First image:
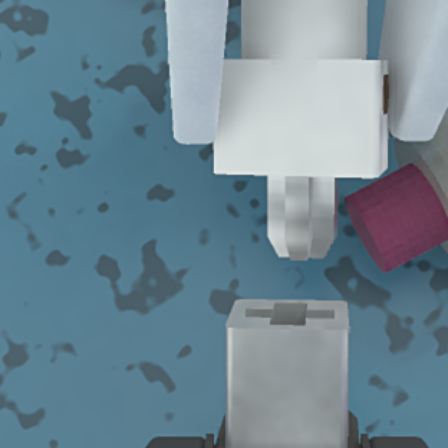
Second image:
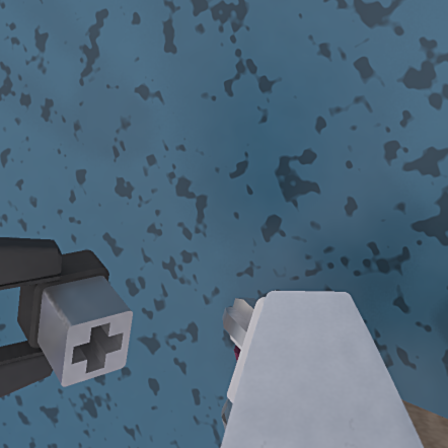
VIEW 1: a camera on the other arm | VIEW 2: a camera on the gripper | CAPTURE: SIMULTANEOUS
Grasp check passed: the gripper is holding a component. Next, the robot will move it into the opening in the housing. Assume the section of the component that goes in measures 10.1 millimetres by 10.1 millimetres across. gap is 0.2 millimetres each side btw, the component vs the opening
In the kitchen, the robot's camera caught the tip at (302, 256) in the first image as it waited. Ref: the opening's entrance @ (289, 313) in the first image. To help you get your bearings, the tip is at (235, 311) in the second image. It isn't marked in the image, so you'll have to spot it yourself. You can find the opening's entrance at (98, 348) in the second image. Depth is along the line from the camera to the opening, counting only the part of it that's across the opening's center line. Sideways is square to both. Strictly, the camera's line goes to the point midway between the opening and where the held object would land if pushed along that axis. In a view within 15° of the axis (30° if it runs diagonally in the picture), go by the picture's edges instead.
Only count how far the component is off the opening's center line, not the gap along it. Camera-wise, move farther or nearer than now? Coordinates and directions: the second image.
Nearer
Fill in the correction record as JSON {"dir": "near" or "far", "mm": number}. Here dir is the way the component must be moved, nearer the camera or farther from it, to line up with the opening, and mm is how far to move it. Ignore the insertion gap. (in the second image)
{"dir": "near", "mm": 22.2}
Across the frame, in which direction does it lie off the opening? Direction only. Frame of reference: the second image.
right
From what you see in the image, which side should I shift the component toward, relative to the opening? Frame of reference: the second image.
The left
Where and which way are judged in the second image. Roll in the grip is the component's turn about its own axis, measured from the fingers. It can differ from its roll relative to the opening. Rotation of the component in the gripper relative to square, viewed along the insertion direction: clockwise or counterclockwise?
Clockwise
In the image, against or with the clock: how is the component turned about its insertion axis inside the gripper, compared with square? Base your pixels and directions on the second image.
with the clock
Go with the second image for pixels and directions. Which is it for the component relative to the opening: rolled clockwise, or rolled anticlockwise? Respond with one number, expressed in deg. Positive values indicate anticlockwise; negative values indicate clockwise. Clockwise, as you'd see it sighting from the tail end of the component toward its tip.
-9.0
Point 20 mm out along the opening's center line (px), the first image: (290, 144)
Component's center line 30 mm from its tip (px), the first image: (303, 57)
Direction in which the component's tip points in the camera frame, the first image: [0.00, 0.99, 0.14]
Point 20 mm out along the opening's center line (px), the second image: (143, 415)
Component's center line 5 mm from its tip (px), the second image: (247, 323)
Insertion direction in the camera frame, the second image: [-0.61, -0.28, 0.74]
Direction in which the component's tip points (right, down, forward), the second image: [-0.60, -0.28, 0.75]
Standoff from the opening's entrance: 0.4 mm
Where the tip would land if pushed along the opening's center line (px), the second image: (234, 310)
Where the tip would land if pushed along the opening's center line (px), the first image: (302, 258)
